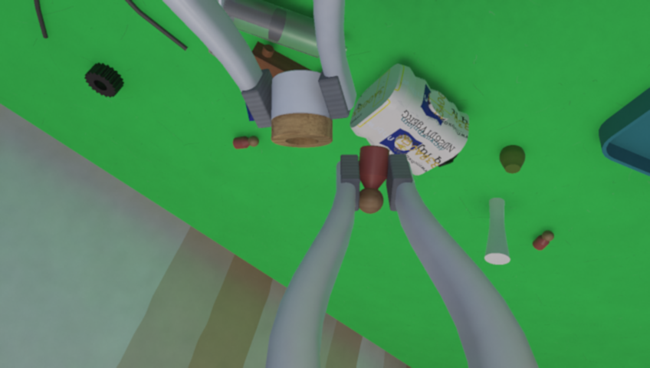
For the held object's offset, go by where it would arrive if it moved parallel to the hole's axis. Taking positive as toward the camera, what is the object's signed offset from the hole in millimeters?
-11.0 mm

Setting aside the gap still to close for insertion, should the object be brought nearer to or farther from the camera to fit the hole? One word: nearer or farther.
nearer

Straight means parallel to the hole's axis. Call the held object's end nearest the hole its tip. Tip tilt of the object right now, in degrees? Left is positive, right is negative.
-6°

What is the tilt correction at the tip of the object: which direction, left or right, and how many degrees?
Left, 6°

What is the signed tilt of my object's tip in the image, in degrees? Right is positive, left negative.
6°

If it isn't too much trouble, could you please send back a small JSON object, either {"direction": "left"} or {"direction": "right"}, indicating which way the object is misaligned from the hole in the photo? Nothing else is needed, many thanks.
{"direction": "right"}

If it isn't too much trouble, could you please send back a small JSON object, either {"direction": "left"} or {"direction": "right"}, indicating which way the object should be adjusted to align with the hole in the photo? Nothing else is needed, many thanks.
{"direction": "left"}
